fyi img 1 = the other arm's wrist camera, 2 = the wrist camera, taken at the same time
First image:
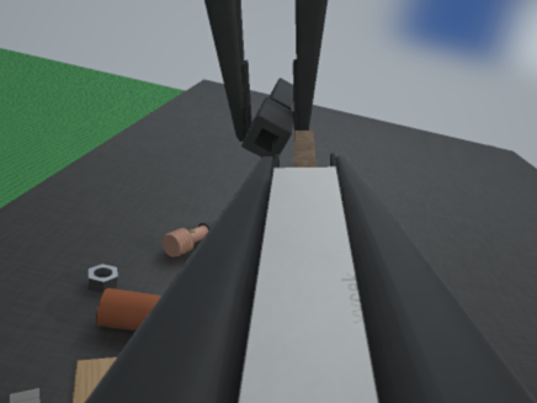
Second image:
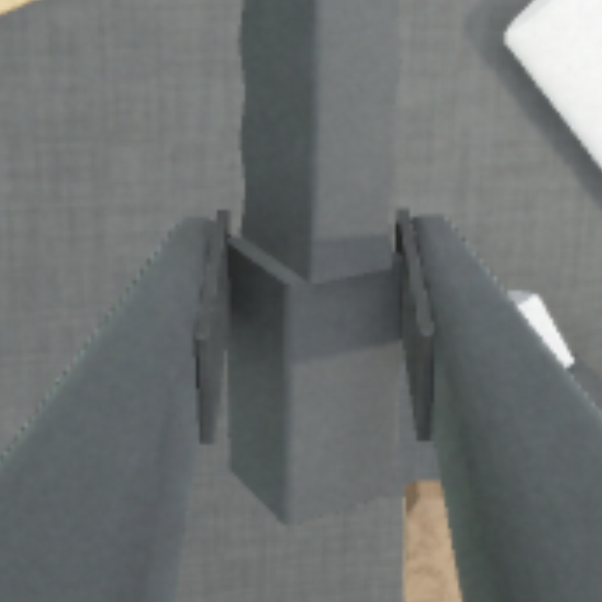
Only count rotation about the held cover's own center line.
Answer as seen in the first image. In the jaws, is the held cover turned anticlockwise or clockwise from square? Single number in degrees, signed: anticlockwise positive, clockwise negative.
-30

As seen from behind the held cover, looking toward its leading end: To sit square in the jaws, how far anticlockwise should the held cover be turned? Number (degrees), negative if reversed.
-30
